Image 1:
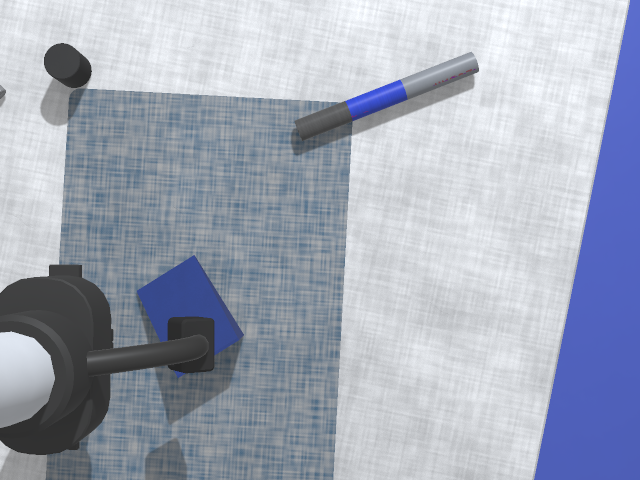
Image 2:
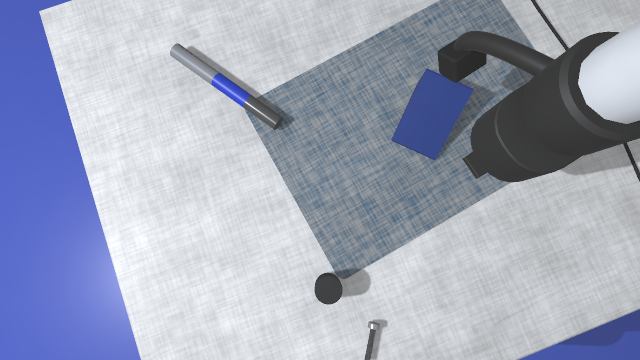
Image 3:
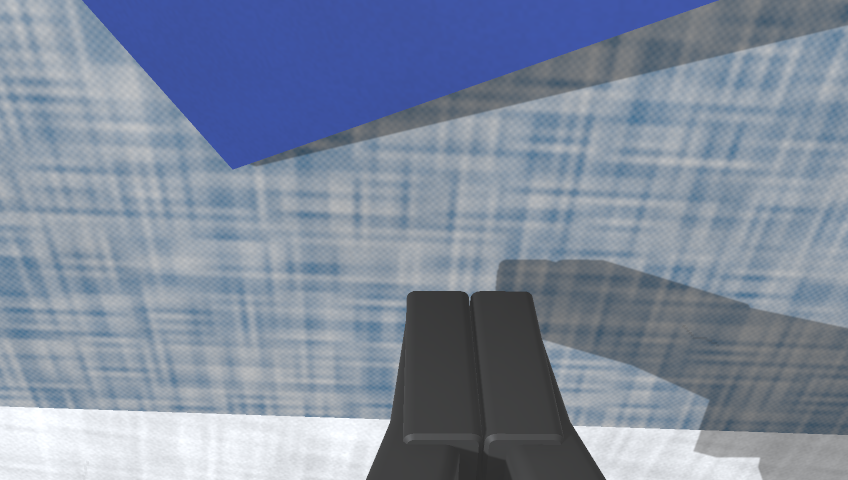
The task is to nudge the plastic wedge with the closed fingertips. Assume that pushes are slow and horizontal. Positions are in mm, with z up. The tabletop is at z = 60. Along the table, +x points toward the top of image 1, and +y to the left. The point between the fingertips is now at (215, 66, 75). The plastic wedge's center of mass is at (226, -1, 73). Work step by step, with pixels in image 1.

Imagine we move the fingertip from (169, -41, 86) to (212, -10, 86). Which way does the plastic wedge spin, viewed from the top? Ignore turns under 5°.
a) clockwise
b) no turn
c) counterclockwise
Center of mass: (195, 325)
Path: (249, 407) to (205, 347)
The line of the push goes through the center of mass.
That leaves almost no lever to turn it.
Answer: b
